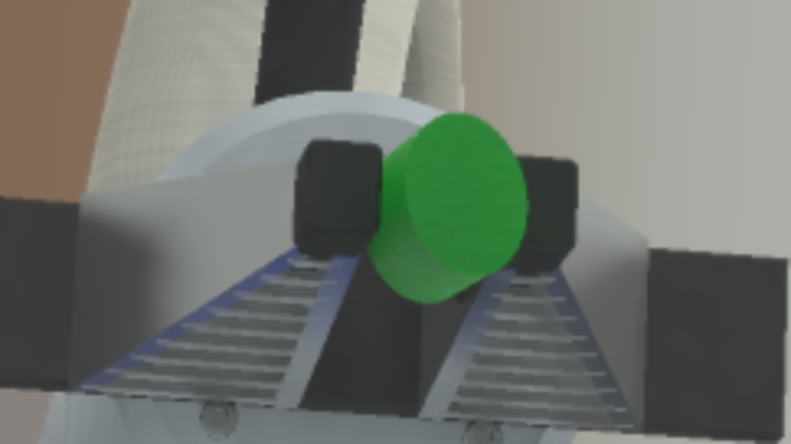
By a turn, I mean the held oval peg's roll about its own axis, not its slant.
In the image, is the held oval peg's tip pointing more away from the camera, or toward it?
toward
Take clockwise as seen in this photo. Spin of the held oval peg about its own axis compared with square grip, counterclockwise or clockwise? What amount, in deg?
counterclockwise, 17°
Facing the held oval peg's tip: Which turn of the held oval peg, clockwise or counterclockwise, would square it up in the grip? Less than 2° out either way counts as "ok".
clockwise
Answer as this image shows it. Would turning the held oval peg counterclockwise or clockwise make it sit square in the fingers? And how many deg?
clockwise, 17°
